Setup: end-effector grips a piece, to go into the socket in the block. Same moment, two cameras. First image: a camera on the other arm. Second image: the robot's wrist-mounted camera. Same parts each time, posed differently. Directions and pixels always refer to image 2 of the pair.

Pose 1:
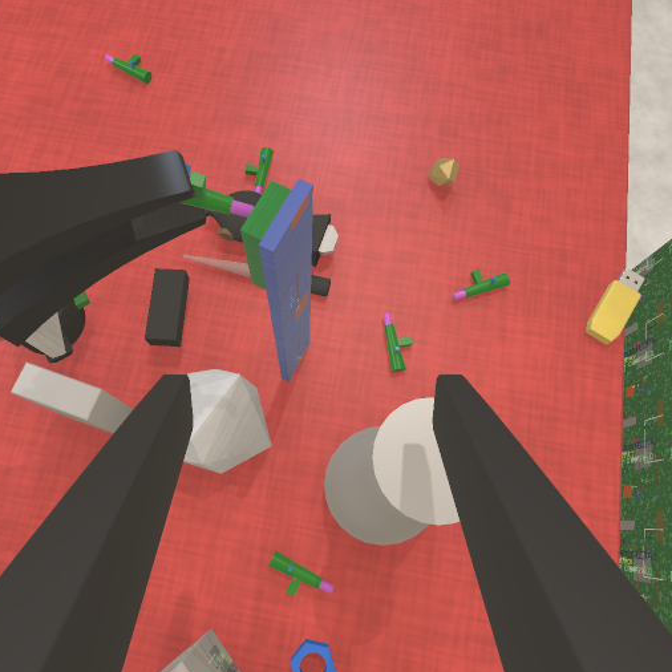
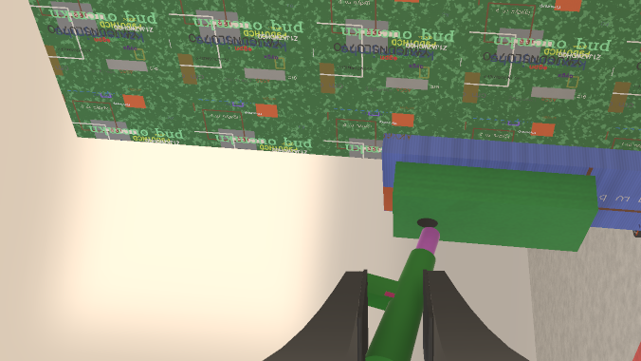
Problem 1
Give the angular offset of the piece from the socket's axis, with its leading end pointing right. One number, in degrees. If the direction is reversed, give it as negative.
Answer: 11
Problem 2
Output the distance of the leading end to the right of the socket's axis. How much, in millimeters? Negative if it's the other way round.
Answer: 1
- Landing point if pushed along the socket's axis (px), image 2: [431, 222]

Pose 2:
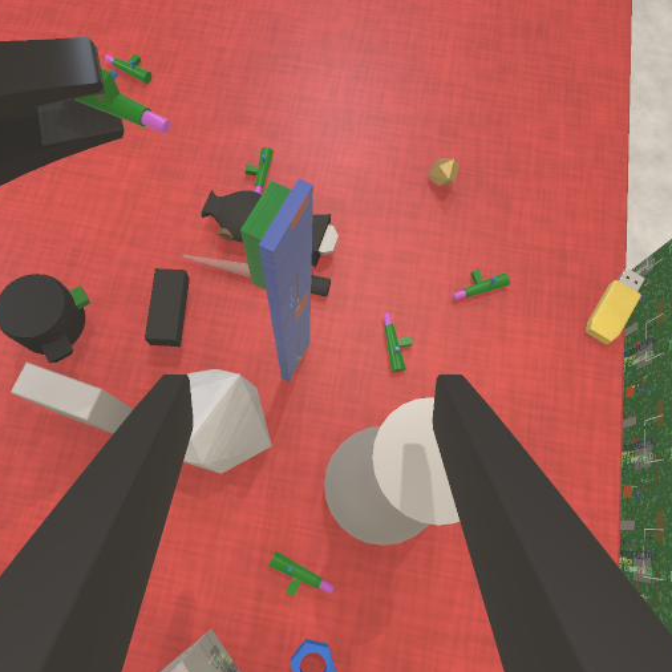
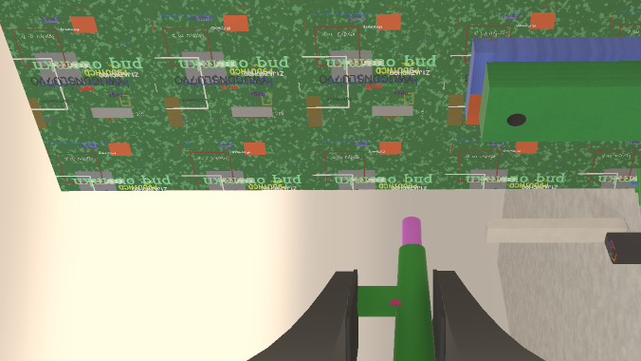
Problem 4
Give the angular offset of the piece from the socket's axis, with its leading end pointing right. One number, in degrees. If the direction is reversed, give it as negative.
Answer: 0
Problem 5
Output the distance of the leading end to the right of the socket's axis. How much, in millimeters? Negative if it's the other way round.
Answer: -25
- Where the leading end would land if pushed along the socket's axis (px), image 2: [409, 120]

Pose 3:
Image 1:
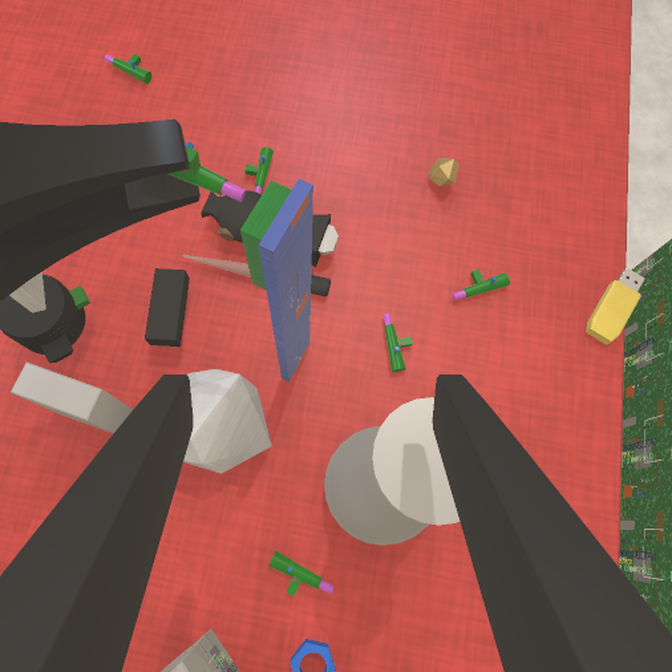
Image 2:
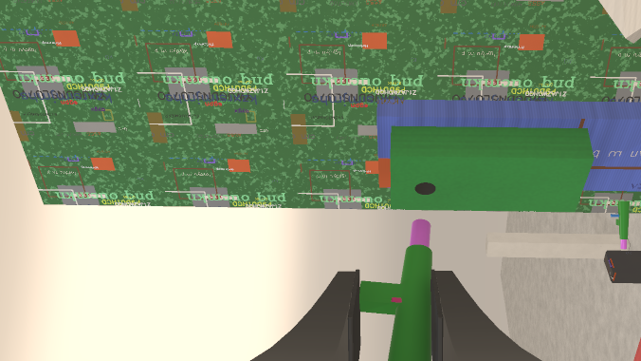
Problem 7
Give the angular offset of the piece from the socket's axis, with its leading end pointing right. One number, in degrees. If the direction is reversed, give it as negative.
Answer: 4
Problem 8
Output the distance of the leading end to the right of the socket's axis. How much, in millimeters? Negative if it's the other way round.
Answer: -1
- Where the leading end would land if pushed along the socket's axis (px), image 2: [421, 195]

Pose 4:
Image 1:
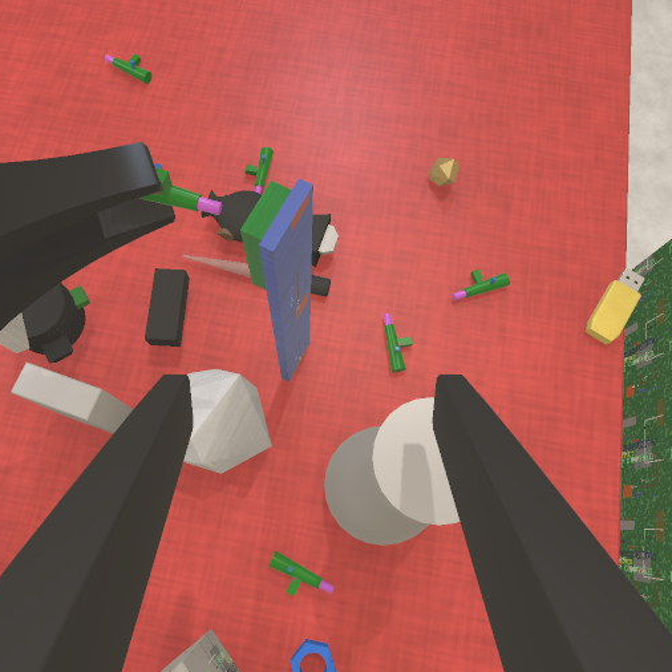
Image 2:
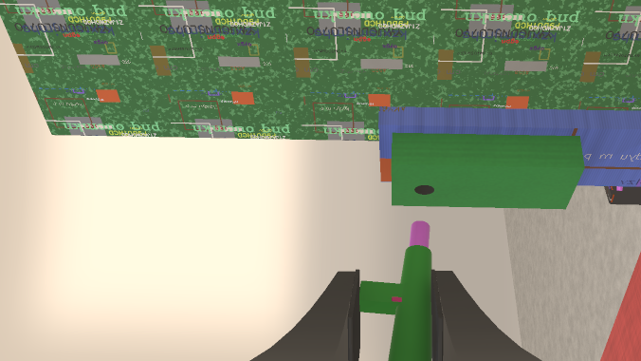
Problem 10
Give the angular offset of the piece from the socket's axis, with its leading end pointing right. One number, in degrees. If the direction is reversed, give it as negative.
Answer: 3
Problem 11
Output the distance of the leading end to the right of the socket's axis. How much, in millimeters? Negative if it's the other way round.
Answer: -1
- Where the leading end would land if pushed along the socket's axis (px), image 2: [420, 179]
